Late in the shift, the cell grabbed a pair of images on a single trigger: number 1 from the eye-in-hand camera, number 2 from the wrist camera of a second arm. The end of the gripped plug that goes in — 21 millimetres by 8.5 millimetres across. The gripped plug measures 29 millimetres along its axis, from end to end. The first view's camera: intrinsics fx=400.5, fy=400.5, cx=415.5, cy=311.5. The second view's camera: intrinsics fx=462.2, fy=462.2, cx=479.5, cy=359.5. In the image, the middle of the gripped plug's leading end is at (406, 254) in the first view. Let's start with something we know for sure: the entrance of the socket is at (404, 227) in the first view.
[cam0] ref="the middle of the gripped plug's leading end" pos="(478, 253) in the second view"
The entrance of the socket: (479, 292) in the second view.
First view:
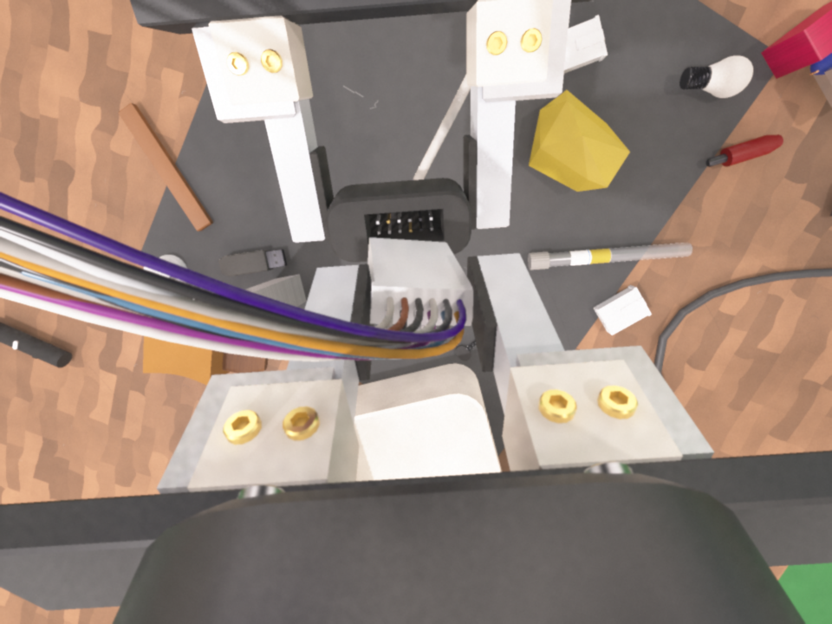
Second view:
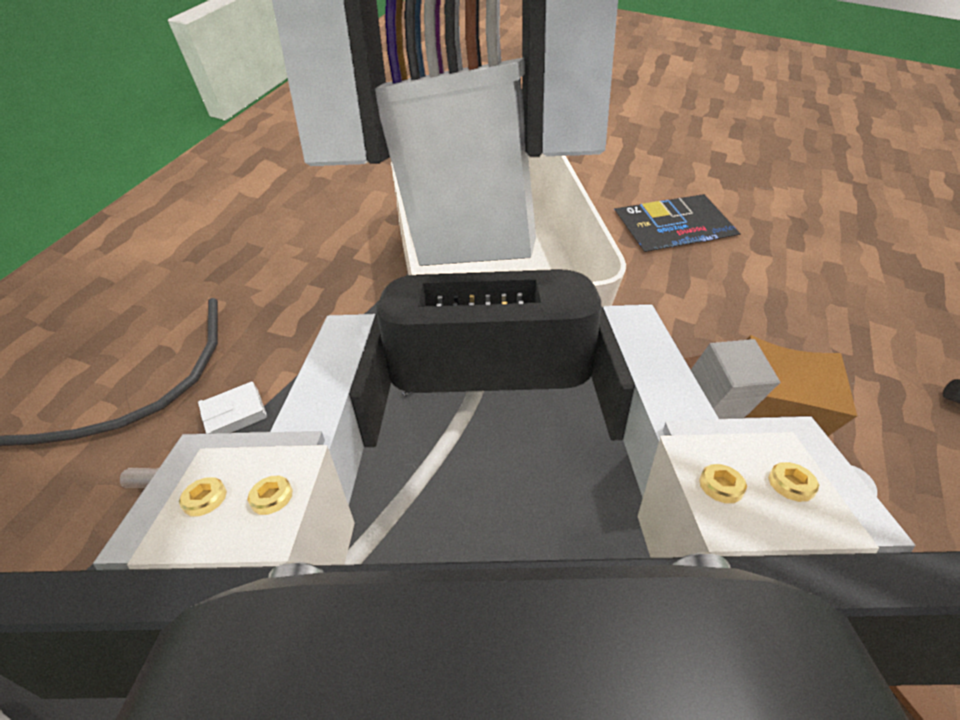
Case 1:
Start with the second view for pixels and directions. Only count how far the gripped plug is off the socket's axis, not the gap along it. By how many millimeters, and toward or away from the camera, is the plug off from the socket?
6 mm away from the camera.

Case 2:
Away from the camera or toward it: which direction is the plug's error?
Away from the camera.

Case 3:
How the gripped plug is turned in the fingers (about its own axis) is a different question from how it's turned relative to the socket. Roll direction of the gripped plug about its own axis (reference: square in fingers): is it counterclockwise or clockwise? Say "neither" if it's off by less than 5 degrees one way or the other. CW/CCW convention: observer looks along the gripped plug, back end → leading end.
Clockwise

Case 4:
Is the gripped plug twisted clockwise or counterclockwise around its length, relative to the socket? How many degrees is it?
11 degrees clockwise

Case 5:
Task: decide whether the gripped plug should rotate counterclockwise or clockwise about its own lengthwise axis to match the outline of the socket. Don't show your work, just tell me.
Counterclockwise

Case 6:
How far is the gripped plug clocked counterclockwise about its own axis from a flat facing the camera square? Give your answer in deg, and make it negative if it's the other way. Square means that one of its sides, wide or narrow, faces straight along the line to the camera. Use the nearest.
-15
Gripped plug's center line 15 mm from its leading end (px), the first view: (414, 278)
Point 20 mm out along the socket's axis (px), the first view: (405, 256)
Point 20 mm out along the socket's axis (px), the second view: (474, 179)
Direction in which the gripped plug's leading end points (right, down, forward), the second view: [0.16, 0.80, 0.58]
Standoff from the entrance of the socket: 5 mm
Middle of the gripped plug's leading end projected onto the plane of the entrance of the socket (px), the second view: (479, 278)
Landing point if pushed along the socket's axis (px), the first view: (406, 247)

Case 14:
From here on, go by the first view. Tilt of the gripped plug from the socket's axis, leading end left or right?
Left
